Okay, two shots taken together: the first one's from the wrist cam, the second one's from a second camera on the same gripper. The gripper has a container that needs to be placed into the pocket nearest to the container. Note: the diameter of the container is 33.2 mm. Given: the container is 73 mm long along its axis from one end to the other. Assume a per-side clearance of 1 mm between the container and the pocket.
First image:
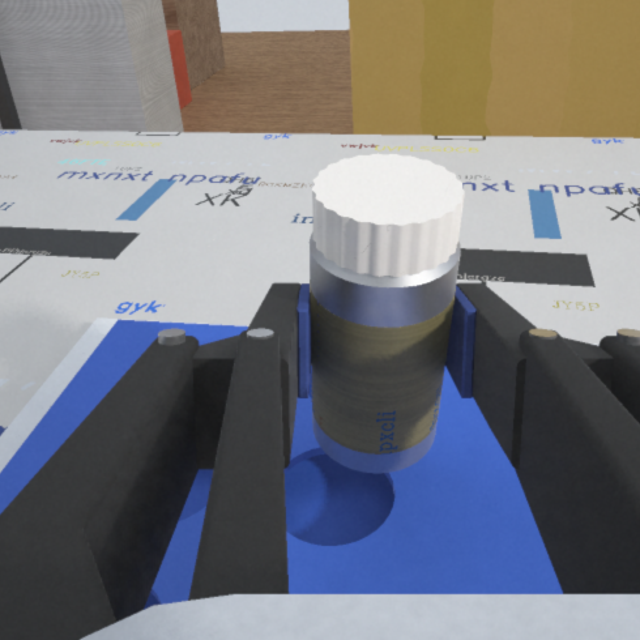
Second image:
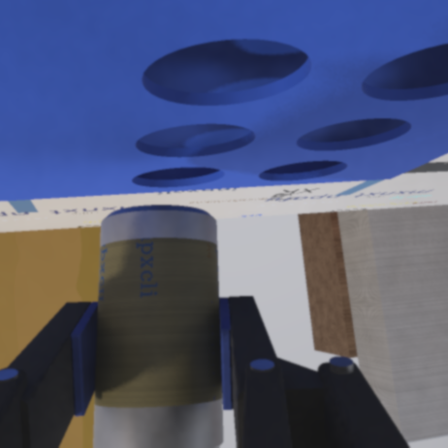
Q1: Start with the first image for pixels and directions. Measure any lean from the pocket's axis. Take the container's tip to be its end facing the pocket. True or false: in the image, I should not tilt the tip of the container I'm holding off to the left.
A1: True
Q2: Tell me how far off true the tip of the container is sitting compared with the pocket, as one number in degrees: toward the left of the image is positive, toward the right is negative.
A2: 3°
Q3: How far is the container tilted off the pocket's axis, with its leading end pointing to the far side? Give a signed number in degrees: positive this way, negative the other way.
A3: +5
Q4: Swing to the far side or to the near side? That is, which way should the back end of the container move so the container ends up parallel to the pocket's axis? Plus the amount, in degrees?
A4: far side, 5 degrees
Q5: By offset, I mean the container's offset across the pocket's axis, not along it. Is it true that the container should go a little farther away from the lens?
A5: No
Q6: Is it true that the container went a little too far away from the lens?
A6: Yes
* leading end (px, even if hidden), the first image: (373, 427)
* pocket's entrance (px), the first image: (332, 491)
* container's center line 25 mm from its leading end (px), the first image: (377, 358)
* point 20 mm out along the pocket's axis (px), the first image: (328, 439)
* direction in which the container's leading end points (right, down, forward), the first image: [0.00, 0.83, 0.56]
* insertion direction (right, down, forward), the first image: [0.06, 0.87, 0.49]
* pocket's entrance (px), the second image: (195, 142)
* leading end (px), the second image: (159, 216)
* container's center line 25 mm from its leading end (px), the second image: (159, 305)
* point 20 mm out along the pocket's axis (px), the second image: (201, 209)
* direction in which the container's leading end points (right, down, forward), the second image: [-0.04, -0.95, 0.31]
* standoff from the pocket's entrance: 20.5 mm
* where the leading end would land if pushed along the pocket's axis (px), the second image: (155, 148)
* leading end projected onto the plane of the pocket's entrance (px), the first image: (375, 480)
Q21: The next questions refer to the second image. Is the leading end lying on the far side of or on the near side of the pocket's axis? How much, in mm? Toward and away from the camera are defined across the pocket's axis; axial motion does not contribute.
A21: far side, 4.1 mm
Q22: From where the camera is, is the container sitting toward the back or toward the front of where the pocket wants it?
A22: back
